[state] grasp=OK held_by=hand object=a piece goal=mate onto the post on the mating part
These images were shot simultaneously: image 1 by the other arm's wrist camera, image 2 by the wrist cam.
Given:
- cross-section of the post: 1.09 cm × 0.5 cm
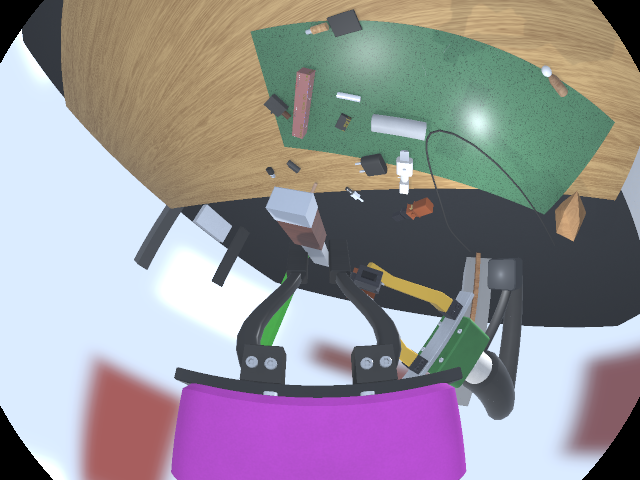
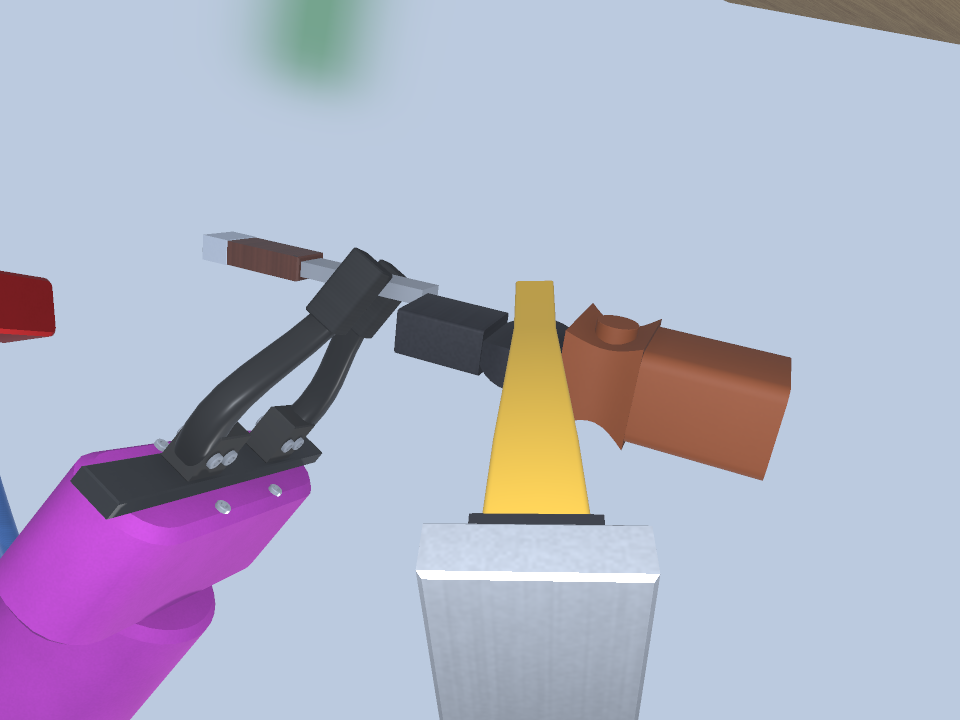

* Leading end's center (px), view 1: (369, 275)
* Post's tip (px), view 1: (322, 261)
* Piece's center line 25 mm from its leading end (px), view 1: (365, 281)
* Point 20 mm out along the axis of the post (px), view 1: (326, 267)
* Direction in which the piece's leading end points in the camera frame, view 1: [-0.10, -0.36, -0.93]
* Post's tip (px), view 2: (429, 295)
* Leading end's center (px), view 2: (411, 321)
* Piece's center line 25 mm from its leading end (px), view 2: (498, 344)
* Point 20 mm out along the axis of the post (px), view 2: (488, 309)
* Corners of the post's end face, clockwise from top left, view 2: (422, 290), (438, 285), (437, 300), (420, 306)
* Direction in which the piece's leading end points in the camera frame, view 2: [-0.92, -0.25, 0.30]
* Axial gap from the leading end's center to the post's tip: 11.7 mm
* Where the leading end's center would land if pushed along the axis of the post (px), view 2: (373, 312)
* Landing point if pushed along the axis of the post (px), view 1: (370, 272)
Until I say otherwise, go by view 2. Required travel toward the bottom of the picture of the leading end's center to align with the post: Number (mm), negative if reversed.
-8.7
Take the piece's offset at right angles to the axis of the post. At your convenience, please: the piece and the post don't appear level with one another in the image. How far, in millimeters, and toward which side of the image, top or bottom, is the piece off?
Toward the bottom, 8.7 mm
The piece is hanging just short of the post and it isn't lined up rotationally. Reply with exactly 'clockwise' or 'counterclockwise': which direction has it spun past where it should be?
counterclockwise
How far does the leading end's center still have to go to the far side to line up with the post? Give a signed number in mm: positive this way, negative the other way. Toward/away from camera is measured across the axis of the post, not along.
31.9
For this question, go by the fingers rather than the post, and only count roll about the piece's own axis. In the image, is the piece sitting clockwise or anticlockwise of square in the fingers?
clockwise
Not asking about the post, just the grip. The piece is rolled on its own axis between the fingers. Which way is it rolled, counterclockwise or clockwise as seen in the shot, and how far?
Clockwise, 16.9°
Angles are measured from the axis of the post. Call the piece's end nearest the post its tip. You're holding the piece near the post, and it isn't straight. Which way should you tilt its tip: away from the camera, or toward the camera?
away
